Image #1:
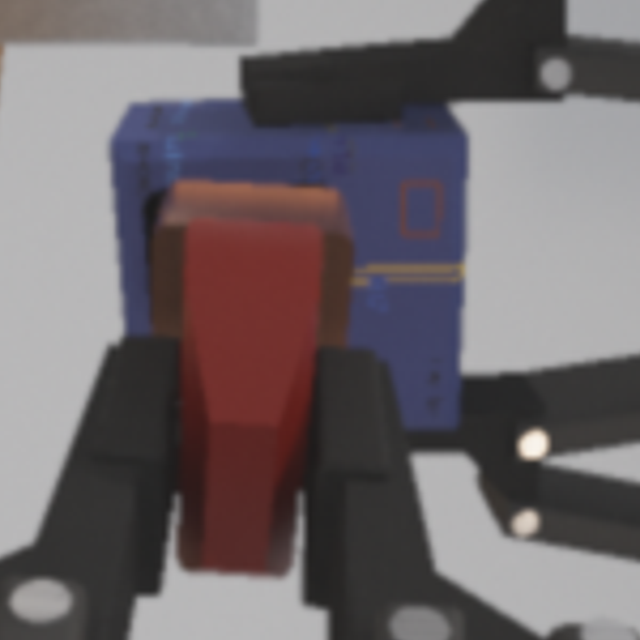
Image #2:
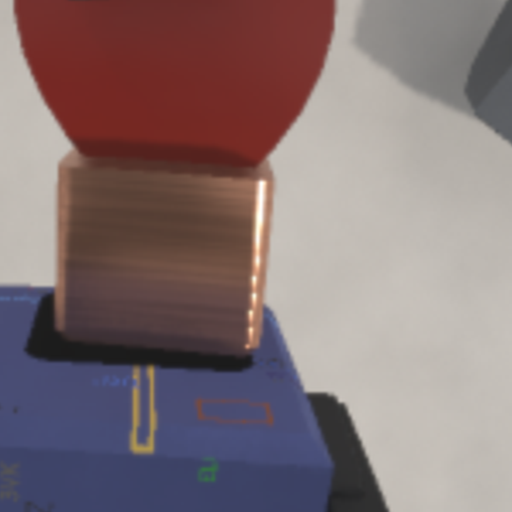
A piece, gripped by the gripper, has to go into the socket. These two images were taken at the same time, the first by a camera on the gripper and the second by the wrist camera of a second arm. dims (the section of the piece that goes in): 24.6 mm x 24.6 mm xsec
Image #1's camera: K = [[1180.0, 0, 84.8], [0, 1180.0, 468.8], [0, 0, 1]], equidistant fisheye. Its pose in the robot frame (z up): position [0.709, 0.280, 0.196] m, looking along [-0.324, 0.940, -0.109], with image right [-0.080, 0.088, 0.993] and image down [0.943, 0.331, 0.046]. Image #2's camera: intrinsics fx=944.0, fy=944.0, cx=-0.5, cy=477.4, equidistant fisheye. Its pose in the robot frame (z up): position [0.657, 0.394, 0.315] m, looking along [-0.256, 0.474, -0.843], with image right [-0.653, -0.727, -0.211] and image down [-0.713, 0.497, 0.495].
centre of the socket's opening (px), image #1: (244, 280)
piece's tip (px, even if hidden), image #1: (252, 266)
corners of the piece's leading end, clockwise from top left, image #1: (171, 182), (341, 192), (329, 348), (168, 338)
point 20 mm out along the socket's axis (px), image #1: (241, 333)
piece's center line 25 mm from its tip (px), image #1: (249, 335)
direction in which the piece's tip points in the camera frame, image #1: [0.15, -0.49, 0.86]
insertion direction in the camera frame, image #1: [0.15, -0.49, 0.86]
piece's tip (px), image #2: (161, 317)
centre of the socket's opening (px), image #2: (139, 327)
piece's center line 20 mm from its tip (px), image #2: (169, 164)
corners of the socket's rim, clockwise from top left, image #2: (43, 290), (235, 301), (257, 374), (20, 360)
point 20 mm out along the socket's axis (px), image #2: (146, 177)
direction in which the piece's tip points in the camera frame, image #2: [0.00, 0.88, 0.48]
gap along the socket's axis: 2 mm
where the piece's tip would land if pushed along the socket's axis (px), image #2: (160, 331)
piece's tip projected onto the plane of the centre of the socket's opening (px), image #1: (253, 262)
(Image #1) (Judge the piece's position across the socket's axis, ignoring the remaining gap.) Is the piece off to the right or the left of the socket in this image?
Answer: The right
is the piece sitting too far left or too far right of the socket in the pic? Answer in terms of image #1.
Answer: too far right
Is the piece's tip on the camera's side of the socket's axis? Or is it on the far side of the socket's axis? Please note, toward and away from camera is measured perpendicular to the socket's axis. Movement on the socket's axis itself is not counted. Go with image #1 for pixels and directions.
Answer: camera's side
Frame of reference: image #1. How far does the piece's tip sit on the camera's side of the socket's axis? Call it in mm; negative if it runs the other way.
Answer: 3
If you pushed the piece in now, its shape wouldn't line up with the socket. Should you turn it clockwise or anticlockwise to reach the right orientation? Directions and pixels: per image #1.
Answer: Turn it anticlockwise.
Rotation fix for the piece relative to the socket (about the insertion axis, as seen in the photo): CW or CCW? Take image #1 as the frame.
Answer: CCW
